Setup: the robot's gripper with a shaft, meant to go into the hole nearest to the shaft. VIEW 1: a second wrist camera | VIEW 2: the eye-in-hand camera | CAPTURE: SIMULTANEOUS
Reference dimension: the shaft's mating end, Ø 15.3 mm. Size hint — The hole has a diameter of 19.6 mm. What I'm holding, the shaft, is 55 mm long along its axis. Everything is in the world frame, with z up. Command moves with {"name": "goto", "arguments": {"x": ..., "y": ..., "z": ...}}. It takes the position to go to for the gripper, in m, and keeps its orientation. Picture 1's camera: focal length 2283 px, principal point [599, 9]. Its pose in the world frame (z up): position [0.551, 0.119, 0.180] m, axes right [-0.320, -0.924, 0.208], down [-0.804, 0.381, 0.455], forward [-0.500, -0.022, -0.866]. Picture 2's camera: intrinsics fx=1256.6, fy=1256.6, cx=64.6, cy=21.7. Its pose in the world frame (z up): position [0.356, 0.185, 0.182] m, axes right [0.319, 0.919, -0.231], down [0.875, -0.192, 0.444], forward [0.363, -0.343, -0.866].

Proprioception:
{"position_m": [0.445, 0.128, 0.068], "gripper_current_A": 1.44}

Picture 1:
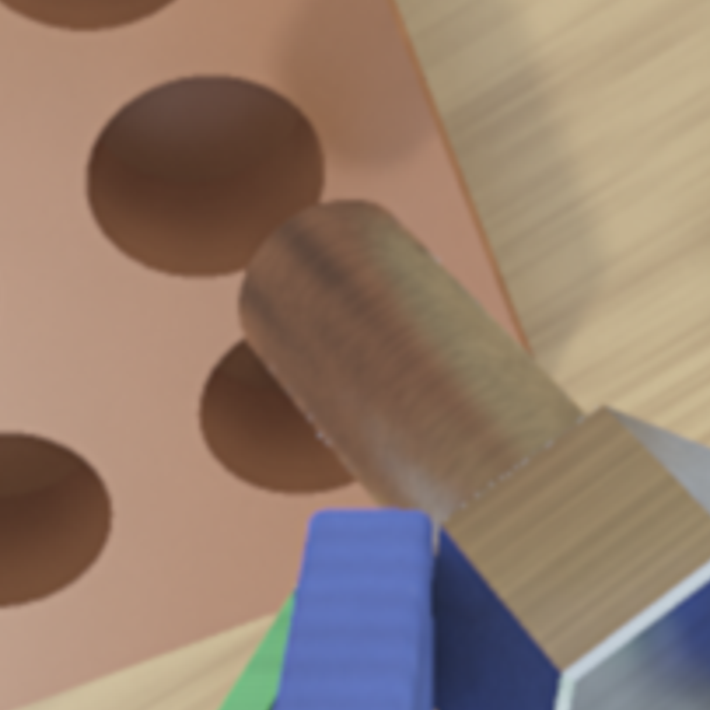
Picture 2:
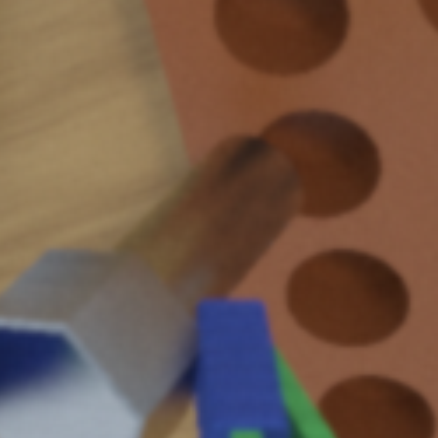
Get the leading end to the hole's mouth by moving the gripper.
{"name": "goto", "arguments": {"x": 0.451, "y": 0.134, "z": 0.057}}
